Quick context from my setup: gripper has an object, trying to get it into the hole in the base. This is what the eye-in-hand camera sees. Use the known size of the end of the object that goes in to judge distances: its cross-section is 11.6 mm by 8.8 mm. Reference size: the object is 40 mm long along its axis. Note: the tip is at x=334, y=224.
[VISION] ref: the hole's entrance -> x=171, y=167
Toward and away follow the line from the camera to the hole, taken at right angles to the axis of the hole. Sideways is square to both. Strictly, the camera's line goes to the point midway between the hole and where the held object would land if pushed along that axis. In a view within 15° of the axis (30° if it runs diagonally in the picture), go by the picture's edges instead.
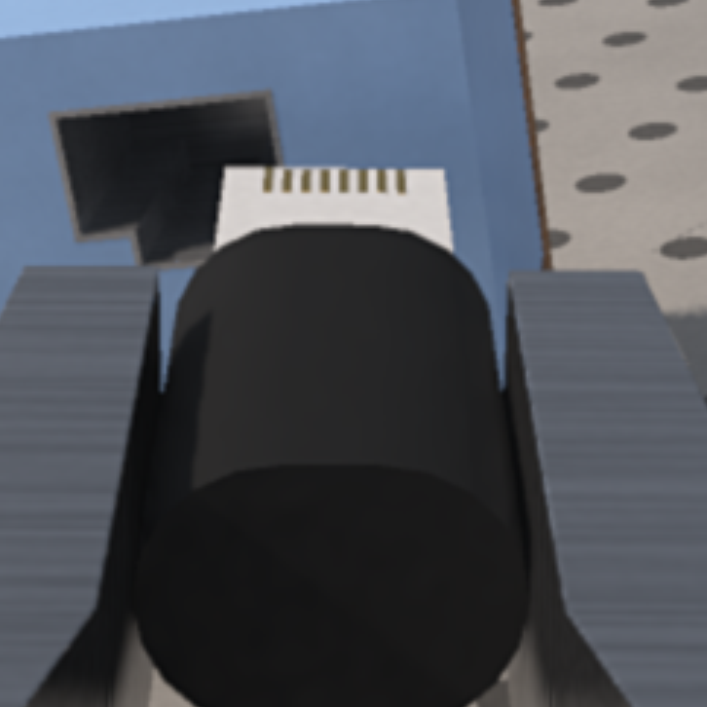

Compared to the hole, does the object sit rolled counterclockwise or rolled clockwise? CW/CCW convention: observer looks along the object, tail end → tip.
clockwise
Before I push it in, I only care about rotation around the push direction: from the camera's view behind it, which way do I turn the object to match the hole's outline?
Counterclockwise
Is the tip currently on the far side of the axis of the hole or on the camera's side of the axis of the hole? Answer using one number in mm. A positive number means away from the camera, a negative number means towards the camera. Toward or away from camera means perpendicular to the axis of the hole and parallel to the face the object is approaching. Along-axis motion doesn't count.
-4.2
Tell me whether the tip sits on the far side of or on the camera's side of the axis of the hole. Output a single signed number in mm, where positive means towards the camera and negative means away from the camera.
4.2
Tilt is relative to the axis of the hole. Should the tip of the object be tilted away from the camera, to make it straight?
No
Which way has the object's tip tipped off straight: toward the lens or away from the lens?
Away from the lens, by 4.4°.
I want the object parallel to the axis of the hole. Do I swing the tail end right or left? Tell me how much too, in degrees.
left, 6.4 degrees
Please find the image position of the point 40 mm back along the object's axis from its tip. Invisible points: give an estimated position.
x=331, y=597
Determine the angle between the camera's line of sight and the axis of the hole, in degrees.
24.2 degrees
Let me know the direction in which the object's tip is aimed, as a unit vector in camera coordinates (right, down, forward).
[-0.01, -0.42, 0.91]
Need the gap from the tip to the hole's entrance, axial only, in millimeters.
7.5 mm
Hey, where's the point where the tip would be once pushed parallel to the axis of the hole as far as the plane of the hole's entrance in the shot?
x=352, y=174
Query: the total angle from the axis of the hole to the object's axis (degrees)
7.8 degrees
